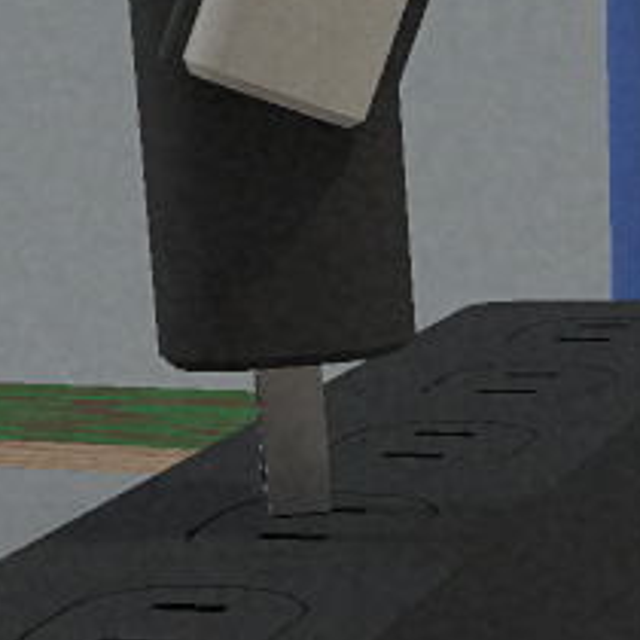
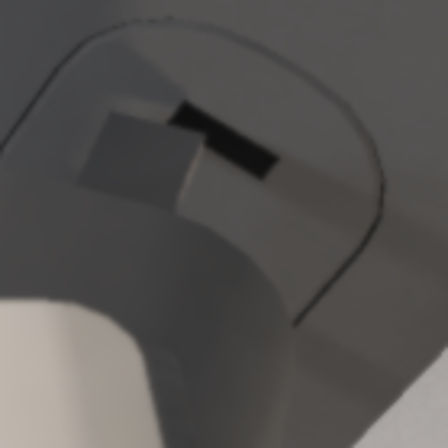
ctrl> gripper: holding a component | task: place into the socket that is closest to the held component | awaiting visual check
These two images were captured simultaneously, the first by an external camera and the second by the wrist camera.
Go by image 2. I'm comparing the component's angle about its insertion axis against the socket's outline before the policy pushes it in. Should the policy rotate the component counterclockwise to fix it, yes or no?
No.

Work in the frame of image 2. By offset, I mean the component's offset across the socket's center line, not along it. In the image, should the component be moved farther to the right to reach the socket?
Yes

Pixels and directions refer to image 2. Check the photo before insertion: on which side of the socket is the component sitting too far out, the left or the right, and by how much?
The left, 2 mm

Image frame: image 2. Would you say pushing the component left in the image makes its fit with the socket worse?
Yes
